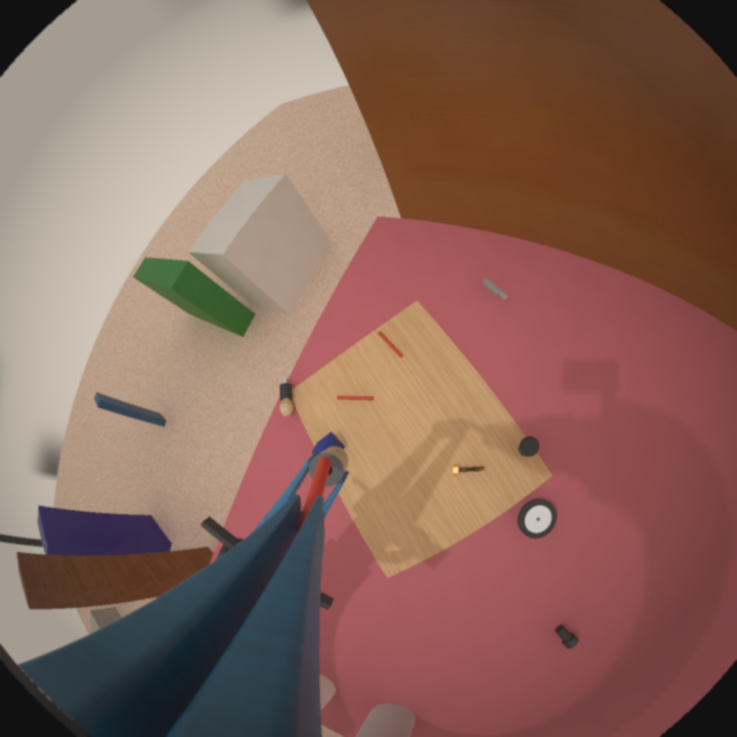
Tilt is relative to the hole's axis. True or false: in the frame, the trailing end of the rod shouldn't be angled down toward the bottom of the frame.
True
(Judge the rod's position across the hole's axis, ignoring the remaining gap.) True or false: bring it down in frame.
True
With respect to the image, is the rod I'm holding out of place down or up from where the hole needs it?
up
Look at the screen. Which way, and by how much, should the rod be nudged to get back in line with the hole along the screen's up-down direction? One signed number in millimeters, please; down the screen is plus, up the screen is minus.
+5.4 mm
